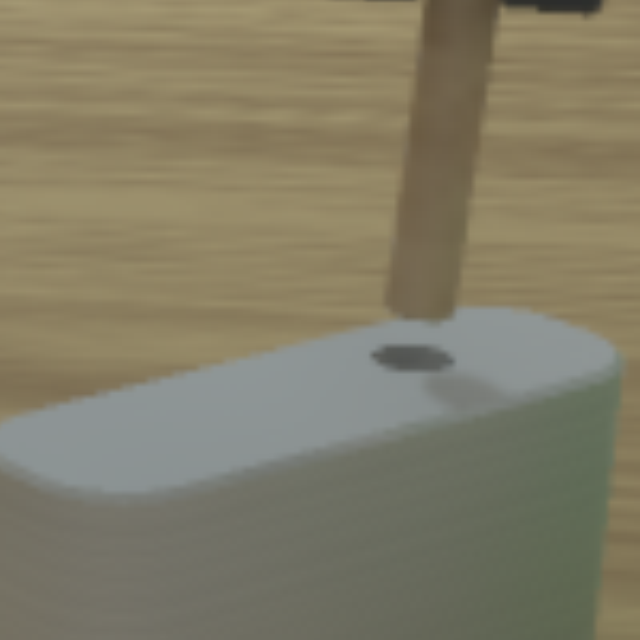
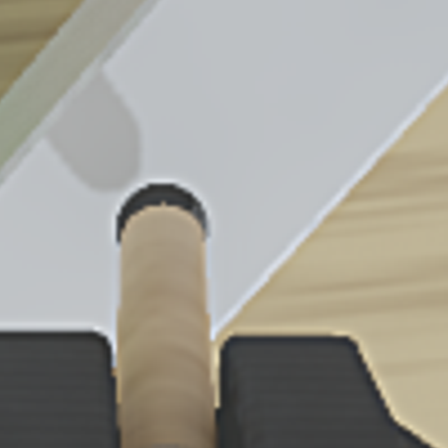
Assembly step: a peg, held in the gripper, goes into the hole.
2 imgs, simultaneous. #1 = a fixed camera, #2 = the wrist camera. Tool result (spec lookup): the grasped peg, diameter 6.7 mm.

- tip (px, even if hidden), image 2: (162, 241)
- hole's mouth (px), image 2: (161, 228)
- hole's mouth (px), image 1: (412, 358)
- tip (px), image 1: (418, 315)
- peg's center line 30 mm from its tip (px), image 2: (164, 426)
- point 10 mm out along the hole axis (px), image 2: (168, 261)
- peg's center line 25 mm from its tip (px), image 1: (456, 43)
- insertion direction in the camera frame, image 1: [0.00, 0.91, 0.42]
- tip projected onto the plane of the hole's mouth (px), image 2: (159, 227)
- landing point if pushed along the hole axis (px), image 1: (414, 358)
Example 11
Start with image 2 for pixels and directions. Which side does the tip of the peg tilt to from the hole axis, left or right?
right
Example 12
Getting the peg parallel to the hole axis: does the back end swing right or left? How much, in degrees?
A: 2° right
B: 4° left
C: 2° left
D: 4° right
D
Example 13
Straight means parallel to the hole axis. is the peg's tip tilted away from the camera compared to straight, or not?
no
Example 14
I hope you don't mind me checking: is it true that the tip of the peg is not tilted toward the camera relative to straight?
No
